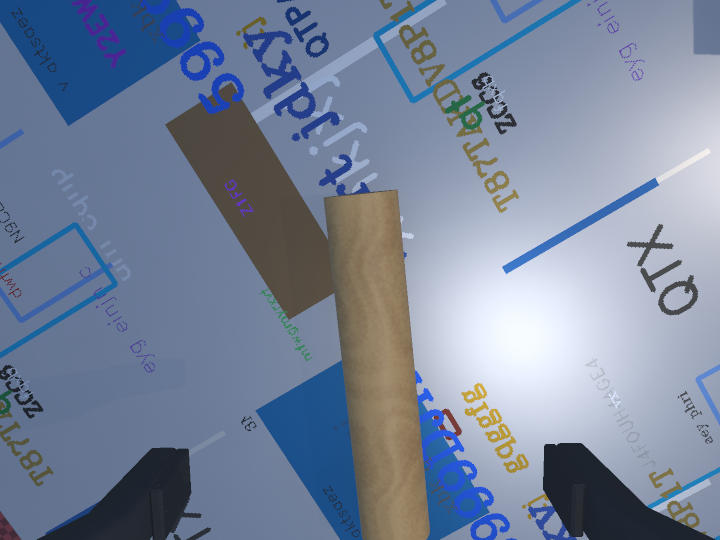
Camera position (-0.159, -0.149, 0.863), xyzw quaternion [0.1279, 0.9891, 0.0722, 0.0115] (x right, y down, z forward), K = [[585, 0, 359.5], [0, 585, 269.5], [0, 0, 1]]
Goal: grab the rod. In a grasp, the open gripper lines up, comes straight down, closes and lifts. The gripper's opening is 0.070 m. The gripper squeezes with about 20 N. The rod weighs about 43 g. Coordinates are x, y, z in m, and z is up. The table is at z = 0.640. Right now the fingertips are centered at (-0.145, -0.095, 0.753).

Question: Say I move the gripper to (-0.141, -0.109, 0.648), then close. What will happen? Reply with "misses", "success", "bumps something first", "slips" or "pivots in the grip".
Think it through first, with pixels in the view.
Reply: Open fingertips: (250, 304) and (437, 301)
Their height above the table: 0.008 m
Way in: clear.
The fingers overlap it by 0.018 m from their tips.
Width at the pads: 0.028 m
Once gripped, the pads press on it about 10° from head-on.
Weight: about 43 g
Center of mass: (378, 369), 0.025 m horizontally from the middle of where it's gripped
The pads can hold that.
Answer: success
